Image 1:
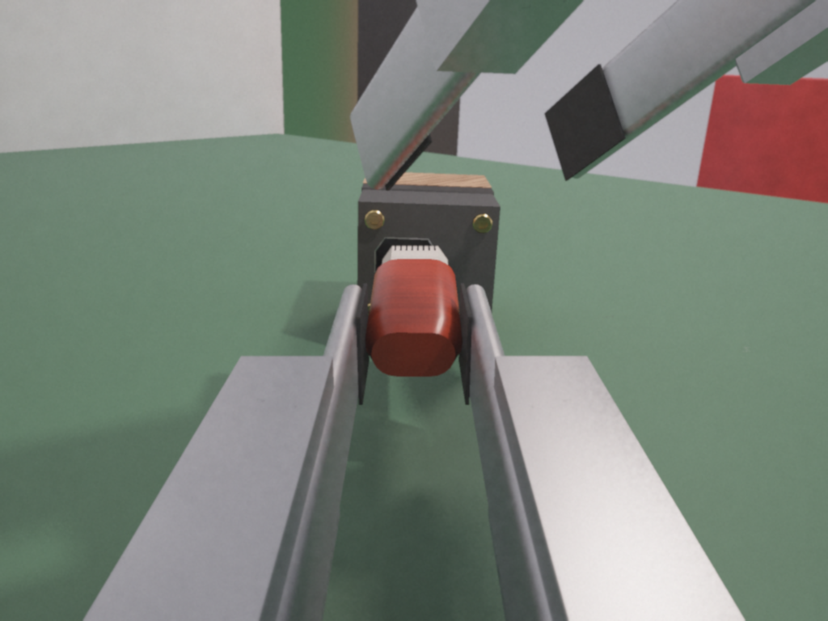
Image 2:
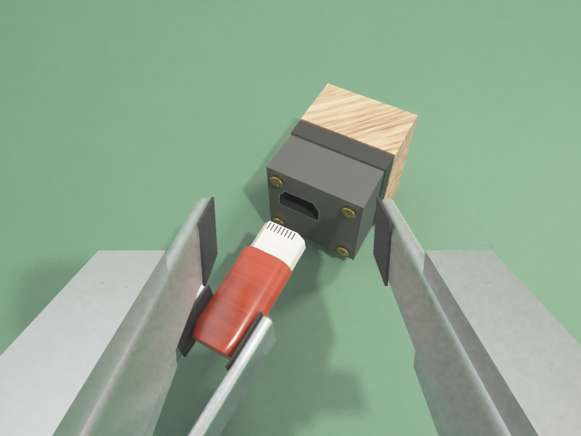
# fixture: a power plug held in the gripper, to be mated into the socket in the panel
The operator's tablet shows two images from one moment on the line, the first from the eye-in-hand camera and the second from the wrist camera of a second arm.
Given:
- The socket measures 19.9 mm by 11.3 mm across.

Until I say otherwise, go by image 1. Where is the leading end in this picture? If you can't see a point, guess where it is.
[415, 262]
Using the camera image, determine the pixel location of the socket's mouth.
[405, 255]
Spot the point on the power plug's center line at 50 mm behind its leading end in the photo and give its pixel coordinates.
[413, 342]
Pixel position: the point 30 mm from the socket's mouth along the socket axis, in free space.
[404, 284]
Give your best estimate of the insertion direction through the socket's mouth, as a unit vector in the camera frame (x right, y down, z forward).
[0.00, -0.35, 0.94]
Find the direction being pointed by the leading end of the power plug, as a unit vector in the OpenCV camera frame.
[0.01, -0.44, 0.90]
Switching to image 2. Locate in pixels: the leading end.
[285, 232]
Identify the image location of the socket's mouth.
[298, 205]
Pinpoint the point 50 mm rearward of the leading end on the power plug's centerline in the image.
[221, 335]
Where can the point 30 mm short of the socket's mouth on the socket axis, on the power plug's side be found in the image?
[264, 255]
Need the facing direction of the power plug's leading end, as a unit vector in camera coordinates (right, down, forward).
[0.48, -0.77, 0.41]
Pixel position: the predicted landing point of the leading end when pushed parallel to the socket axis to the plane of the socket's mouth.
[304, 203]
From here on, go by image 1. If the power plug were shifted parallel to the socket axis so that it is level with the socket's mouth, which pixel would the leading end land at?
[415, 247]
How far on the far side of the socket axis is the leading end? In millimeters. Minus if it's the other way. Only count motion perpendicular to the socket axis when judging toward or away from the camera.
-2.8
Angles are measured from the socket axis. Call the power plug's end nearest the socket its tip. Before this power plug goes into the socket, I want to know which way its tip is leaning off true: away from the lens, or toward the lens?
Toward the lens
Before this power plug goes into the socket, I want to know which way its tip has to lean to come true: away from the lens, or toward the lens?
Away from the lens
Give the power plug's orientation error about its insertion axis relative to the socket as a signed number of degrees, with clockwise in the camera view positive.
-2°
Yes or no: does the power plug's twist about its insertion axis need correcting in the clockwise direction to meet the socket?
Yes
